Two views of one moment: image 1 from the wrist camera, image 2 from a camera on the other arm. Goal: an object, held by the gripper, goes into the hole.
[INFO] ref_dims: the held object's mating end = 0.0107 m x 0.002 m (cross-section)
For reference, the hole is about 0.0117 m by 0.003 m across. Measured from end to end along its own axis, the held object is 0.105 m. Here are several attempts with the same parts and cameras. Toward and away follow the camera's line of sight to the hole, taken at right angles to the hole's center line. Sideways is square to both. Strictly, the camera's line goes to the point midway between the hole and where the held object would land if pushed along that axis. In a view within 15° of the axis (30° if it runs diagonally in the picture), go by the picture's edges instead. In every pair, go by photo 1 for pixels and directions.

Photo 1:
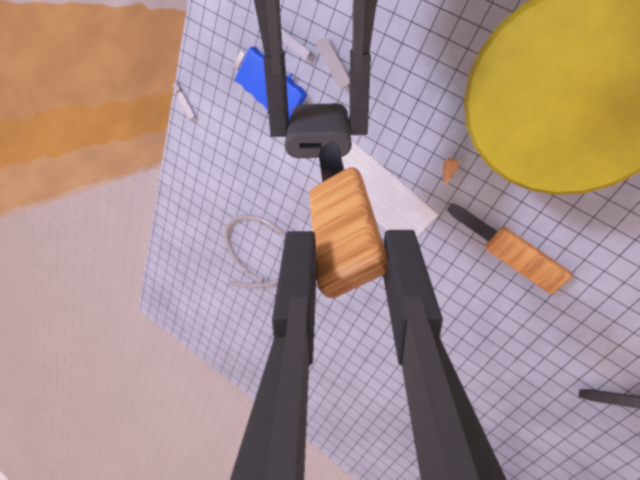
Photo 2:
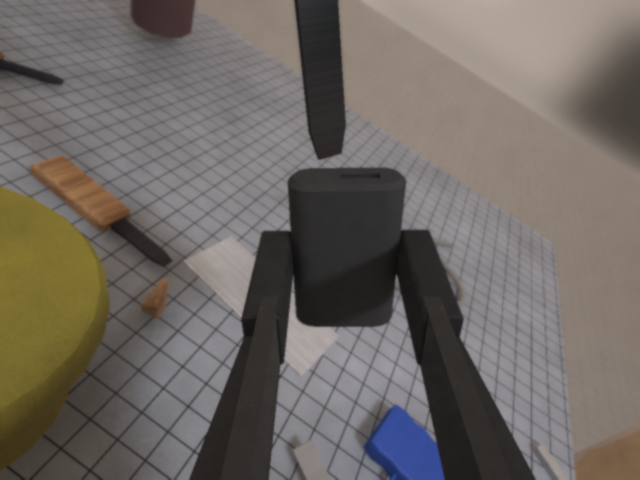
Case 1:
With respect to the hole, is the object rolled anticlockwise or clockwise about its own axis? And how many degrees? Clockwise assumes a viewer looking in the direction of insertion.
Anticlockwise, 29.8 degrees
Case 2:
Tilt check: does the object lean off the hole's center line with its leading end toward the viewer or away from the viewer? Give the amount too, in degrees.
Toward, 2.7 degrees
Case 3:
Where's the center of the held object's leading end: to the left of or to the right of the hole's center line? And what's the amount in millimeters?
Right, 8.8 mm
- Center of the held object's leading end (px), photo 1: [327, 144]
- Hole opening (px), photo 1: [310, 145]
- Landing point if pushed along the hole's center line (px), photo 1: [327, 139]
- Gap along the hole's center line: 7.6 mm

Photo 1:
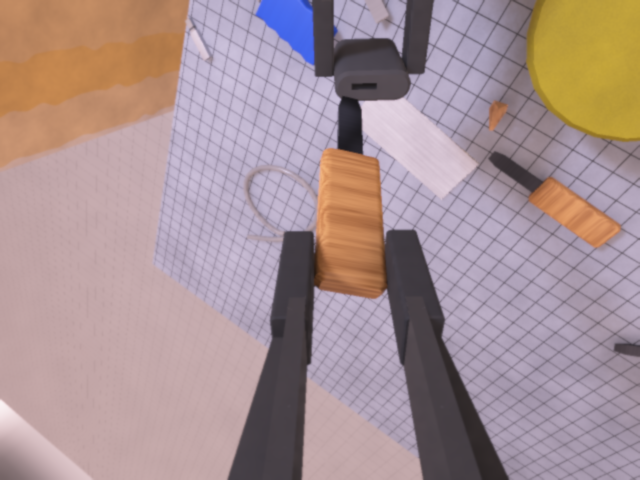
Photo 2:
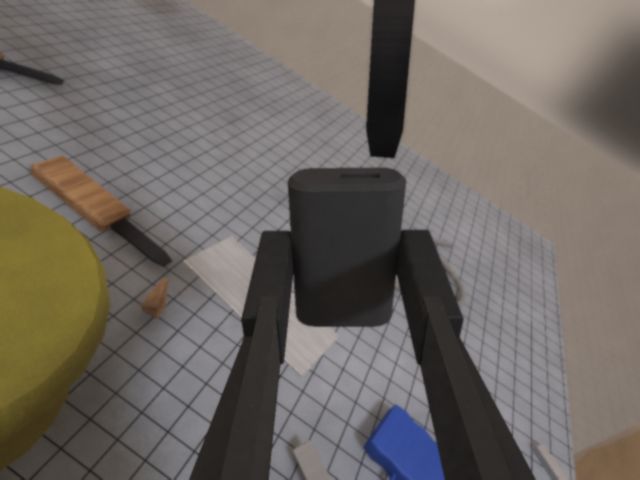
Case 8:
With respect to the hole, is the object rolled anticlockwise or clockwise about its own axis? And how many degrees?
Clockwise, 15.7 degrees
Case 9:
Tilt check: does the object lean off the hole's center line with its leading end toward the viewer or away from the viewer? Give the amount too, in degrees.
Toward, 11.6 degrees
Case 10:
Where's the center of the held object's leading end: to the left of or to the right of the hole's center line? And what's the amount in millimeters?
Left, 7.2 mm
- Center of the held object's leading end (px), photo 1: [349, 98]
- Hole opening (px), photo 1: [364, 86]
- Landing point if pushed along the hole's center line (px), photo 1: [349, 95]
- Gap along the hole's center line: 4.1 mm

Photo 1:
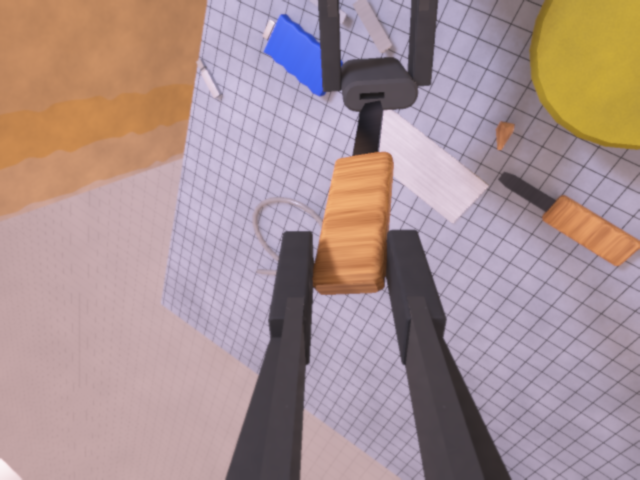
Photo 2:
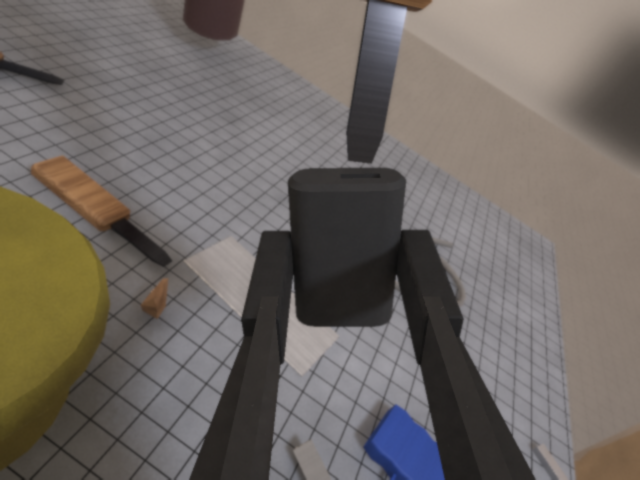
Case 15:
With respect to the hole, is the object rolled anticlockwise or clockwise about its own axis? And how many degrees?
Anticlockwise, 13.0 degrees
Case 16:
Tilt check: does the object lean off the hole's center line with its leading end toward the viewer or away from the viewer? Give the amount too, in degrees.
Toward, 13.4 degrees
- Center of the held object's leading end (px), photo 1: [372, 102]
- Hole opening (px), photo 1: [372, 95]
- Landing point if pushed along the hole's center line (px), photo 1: [372, 100]
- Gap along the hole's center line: 3.4 mm

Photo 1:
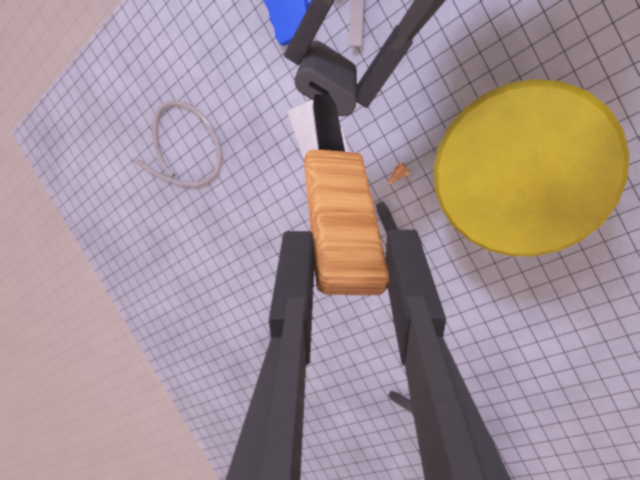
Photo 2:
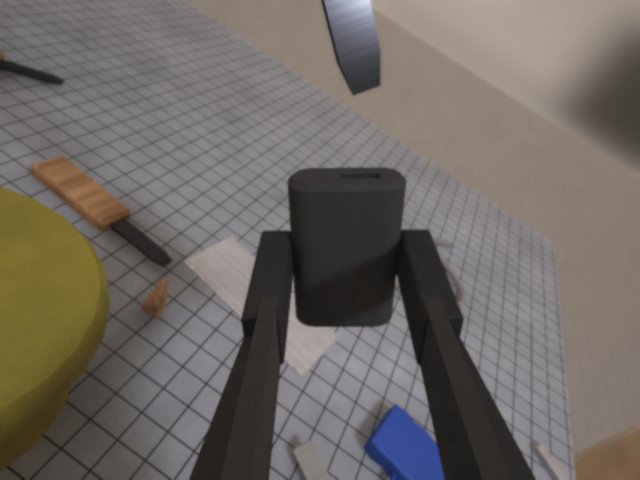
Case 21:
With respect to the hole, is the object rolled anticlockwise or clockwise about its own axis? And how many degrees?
Anticlockwise, 20.7 degrees
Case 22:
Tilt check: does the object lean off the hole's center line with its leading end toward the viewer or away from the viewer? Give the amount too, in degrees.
Toward, 12.2 degrees
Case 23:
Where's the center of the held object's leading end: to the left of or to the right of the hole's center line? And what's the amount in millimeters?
Right, 2.3 mm
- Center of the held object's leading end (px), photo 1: [322, 95]
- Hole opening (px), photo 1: [319, 89]
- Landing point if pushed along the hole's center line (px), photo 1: [326, 76]
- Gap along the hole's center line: 26.7 mm

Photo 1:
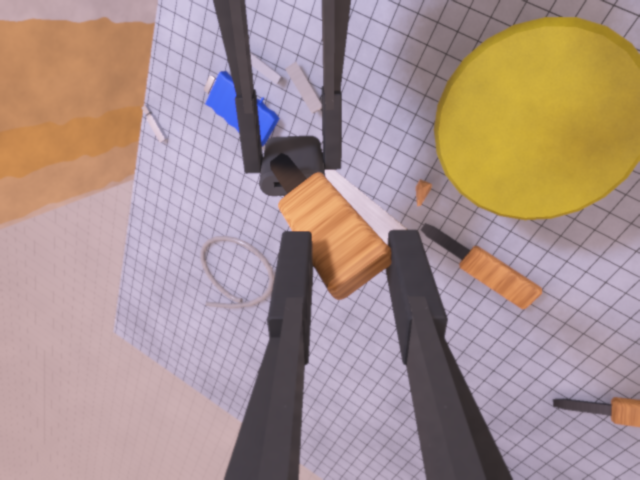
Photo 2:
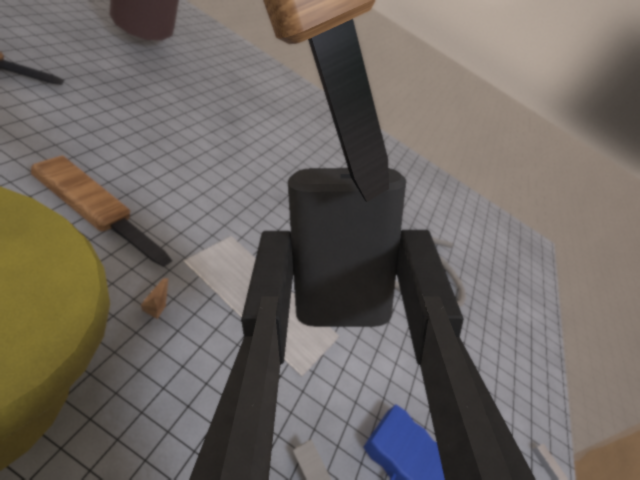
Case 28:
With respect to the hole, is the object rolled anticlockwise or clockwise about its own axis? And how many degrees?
Anticlockwise, 30.7 degrees
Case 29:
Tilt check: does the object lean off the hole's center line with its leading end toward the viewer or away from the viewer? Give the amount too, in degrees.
Away, 2.2 degrees
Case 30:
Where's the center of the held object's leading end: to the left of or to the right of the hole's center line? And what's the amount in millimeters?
Left, 5.5 mm
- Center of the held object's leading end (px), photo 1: [276, 157]
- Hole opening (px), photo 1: [285, 184]
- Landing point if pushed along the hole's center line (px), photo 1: [276, 156]
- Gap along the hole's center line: 1.8 mm
